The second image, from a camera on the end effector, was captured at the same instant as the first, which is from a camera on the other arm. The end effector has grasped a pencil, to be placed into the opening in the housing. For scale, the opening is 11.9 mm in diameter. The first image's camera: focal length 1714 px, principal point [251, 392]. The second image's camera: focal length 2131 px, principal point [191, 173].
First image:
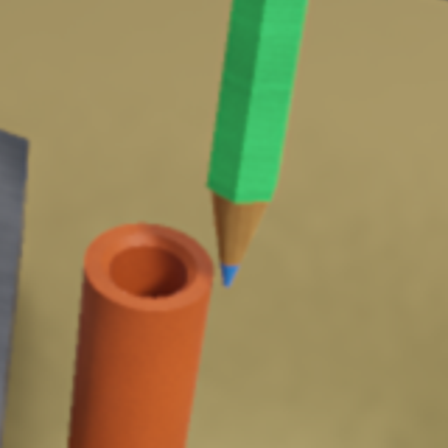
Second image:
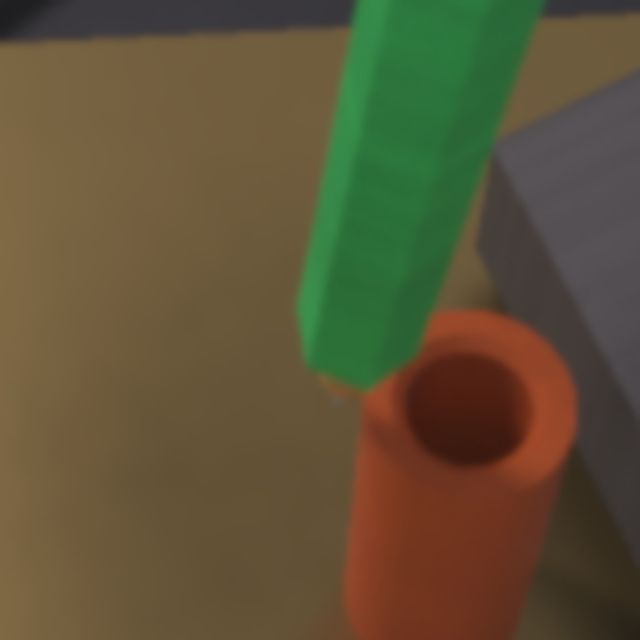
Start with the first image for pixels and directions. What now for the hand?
Tilt the pencil's top 9 degrees towards the camera, pivoting on its leading end. Shift the pencil 11.7 mm left and 2.9 mm away from the camera. Then push it straight in.
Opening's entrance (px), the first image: [149, 265]
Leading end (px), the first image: [226, 284]
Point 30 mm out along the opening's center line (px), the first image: [170, 101]
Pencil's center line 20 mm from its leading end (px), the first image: [244, 166]
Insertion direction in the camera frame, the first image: [-0.14, 0.69, 0.71]
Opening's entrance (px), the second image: [470, 402]
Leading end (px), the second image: [339, 398]
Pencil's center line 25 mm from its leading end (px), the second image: [367, 296]
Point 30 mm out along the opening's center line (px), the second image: [503, 227]
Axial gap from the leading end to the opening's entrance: 1.2 mm
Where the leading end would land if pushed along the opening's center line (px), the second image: [338, 404]
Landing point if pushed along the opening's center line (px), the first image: [225, 290]
